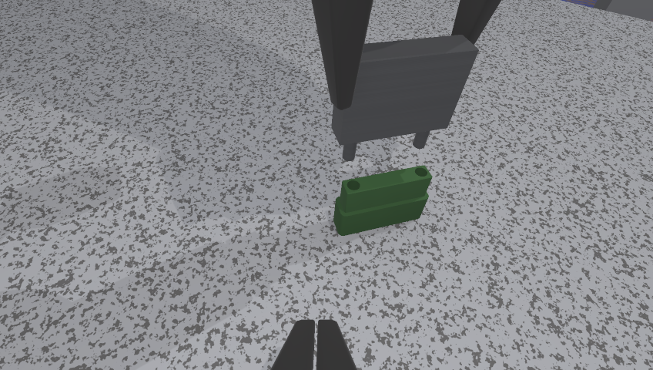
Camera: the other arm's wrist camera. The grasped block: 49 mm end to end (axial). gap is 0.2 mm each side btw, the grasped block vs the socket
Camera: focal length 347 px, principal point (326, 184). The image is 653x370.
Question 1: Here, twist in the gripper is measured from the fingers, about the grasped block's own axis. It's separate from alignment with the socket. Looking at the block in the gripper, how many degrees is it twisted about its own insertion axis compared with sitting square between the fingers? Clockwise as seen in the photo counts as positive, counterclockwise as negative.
16.8°

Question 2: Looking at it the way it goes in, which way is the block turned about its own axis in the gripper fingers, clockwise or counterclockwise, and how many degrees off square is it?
16.8° clockwise

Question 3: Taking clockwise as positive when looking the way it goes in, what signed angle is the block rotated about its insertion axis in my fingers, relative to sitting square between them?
16.8°

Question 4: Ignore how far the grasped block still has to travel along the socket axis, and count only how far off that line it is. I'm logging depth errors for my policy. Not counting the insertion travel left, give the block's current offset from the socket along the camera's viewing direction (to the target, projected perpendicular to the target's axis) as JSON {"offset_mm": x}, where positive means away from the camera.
{"offset_mm": 4.4}

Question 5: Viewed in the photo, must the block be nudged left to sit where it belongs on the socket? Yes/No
No
